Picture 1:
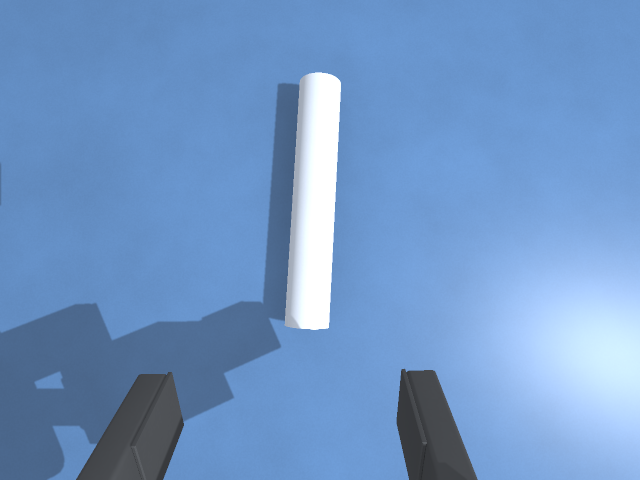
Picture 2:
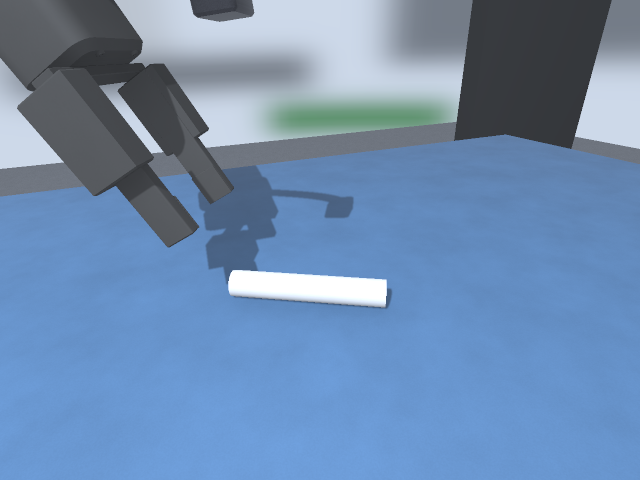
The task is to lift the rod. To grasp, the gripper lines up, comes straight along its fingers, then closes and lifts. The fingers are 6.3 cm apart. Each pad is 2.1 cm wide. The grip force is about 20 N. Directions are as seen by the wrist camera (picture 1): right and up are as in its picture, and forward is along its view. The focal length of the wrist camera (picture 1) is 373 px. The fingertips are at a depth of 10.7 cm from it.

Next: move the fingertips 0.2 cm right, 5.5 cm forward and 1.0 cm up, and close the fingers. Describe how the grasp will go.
It's held firmly, and lifts cleanly.

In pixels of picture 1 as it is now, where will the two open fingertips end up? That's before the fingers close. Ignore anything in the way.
[231, 321] and [376, 319]
